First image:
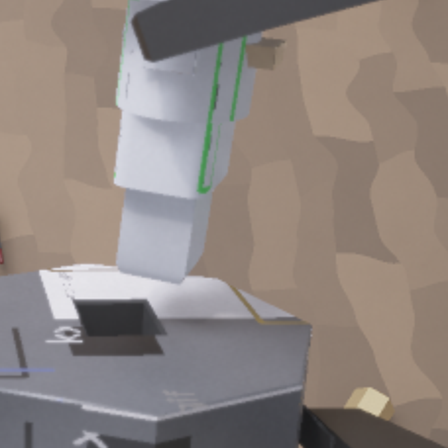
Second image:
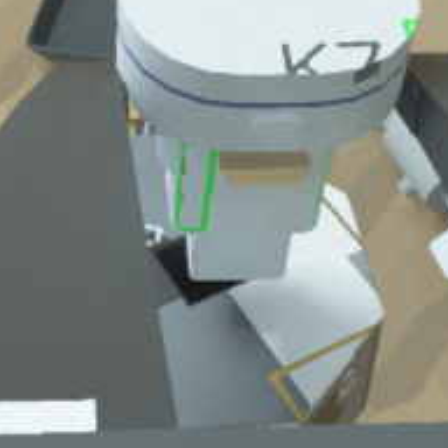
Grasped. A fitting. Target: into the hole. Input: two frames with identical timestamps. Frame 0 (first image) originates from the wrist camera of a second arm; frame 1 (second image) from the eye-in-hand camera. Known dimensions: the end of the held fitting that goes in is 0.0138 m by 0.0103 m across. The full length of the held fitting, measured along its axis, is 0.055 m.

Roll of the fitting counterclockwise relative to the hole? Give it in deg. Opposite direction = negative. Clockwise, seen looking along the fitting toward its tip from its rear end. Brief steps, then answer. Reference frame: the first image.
Across its tip, its midline runs from (130, 261) to (188, 273)
Matched to the hole, that would run from (130, 265) to (188, 269)
So it's rolled about 25° clockwise
Final answer: -25
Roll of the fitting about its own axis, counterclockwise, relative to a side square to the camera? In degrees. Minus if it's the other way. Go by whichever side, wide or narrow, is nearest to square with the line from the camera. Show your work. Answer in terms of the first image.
Across its tip, its midline runs from (130, 261) to (188, 273)
Square to the camera, that would run from (129, 263) to (189, 271)
So it's rolled about 11° clockwise
Final answer: -11
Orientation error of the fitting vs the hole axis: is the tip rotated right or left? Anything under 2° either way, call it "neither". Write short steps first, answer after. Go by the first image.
Tip at (159, 267)
30 mm back along its center line: (187, 73)
If it were straight, that would be at (172, 72)
The difference has a component of 14.9 px right
At about 7.06 px/mm, that's 14.9 / 7.06 = 2.1 mm
Its rear end leans asin(2.1 / 30) = 4° that way, so its tip points left
Final answer: left
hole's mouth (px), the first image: (117, 316)
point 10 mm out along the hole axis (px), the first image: (121, 256)
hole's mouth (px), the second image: (212, 258)
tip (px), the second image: (232, 253)
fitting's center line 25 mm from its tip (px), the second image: (246, 146)
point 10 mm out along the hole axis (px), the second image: (215, 216)
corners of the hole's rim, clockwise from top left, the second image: (153, 250), (233, 217), (271, 267), (190, 303)
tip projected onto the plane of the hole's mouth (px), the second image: (229, 287)
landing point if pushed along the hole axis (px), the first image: (156, 317)
